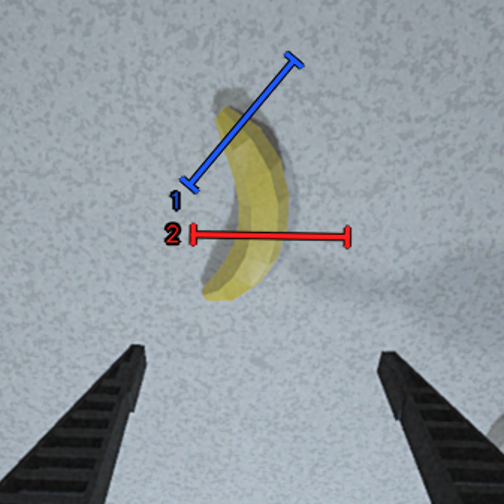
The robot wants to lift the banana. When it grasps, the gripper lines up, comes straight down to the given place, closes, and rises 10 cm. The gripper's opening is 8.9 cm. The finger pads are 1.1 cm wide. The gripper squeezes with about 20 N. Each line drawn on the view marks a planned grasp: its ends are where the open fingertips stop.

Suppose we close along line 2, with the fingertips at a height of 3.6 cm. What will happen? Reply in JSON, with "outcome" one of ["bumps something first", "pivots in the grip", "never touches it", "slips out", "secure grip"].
{"outcome": "never touches it"}
